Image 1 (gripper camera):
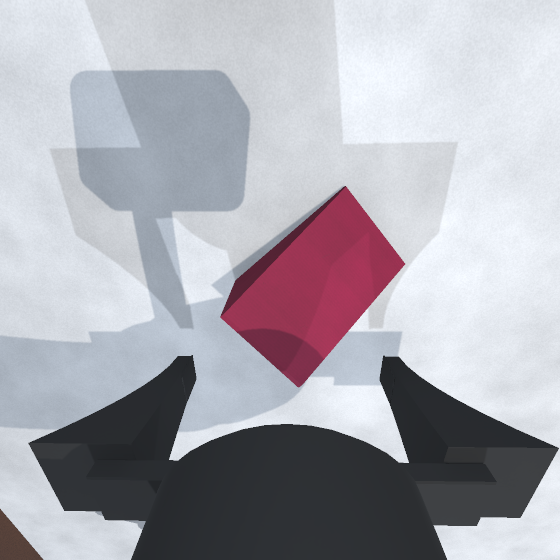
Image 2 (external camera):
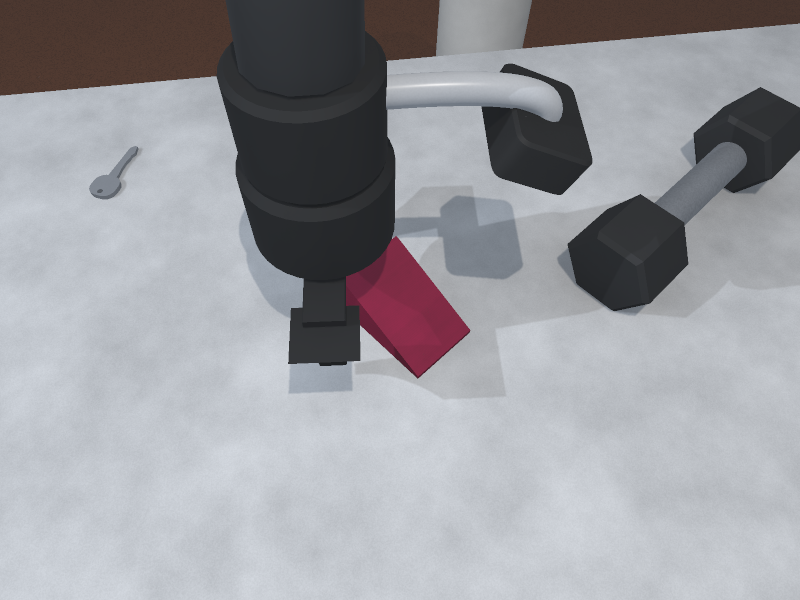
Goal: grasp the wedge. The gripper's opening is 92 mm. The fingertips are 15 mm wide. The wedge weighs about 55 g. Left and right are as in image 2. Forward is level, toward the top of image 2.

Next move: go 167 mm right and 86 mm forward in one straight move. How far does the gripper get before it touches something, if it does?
About 30 mm
